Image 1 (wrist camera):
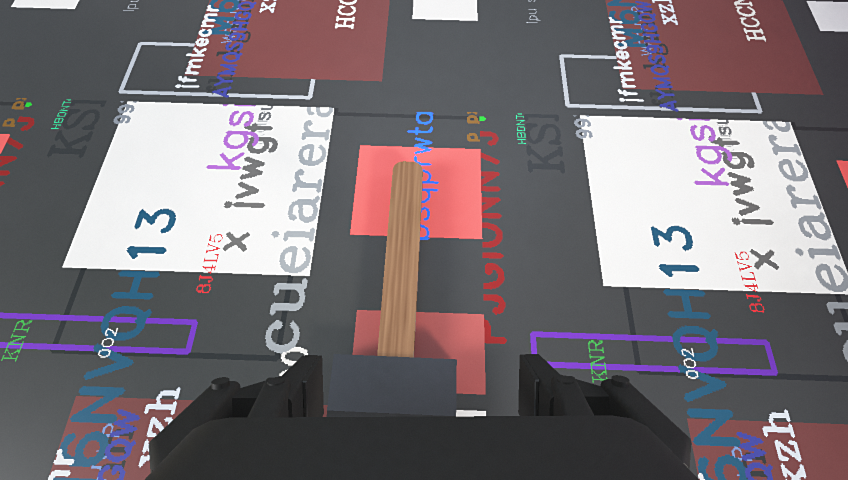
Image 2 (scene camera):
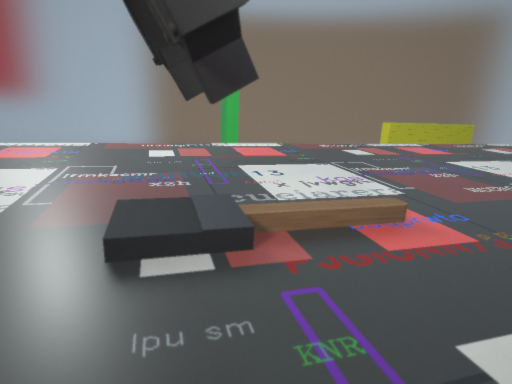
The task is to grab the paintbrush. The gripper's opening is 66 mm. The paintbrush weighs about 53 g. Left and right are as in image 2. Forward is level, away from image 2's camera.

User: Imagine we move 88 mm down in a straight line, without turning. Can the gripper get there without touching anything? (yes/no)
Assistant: no
